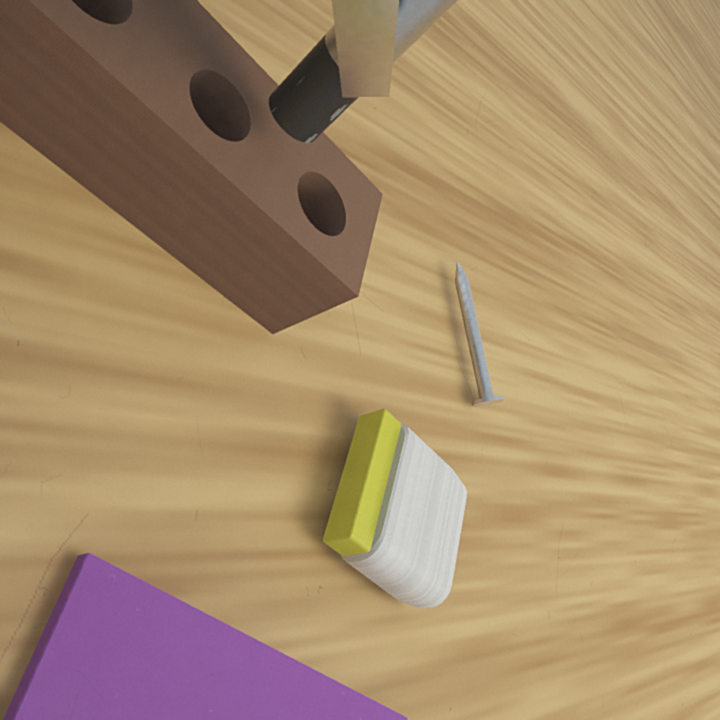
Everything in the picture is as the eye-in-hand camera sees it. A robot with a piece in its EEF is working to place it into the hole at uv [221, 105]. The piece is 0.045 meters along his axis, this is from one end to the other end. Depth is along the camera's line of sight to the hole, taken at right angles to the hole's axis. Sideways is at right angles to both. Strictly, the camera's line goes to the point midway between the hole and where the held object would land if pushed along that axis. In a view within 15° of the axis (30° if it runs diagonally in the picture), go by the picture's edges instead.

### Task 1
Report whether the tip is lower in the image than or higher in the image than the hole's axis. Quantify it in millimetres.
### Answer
8.4 mm lower
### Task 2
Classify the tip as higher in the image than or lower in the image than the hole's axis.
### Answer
Lower
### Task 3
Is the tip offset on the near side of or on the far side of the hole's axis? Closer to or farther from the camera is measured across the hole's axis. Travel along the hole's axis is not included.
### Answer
Far side
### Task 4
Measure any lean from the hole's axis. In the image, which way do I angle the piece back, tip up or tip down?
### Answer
Tip up
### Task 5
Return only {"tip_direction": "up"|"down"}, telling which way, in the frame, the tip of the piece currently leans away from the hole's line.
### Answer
{"tip_direction": "down"}
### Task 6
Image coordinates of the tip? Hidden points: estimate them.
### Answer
[292, 118]
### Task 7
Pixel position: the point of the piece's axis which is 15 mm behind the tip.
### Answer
[349, 59]
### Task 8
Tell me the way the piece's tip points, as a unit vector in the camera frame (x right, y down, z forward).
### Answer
[-0.66, 0.43, 0.61]
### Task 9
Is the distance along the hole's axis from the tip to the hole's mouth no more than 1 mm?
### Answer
No
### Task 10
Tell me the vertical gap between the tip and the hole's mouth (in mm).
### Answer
7.3
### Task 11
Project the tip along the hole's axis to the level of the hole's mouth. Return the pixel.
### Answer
[263, 138]
